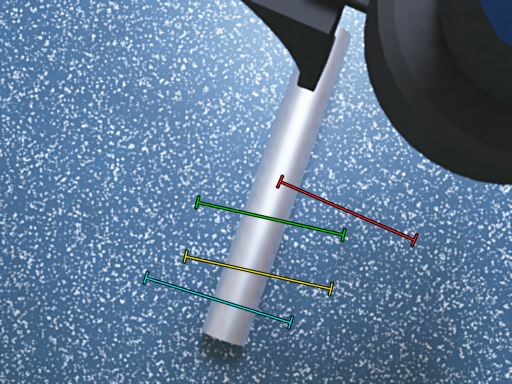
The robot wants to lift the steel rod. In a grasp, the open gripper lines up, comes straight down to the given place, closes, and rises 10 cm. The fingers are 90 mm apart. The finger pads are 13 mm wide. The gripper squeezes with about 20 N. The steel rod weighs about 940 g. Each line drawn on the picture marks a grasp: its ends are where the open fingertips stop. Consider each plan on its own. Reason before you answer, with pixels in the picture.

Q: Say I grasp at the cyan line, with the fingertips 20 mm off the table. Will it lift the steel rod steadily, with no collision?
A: Open fingertips: [145, 277] and [290, 322]
Way in: clear.
The fingers overlap it by 7 mm from their tips.
They meet a corner or a slope.
That's too steep for friction to hold.
Answer: No.

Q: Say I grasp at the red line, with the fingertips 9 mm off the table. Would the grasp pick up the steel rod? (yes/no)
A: Open fingertips: [280, 181] and [414, 240]
Way in: a finger hits the steel rod at [282, 165].
Answer: no
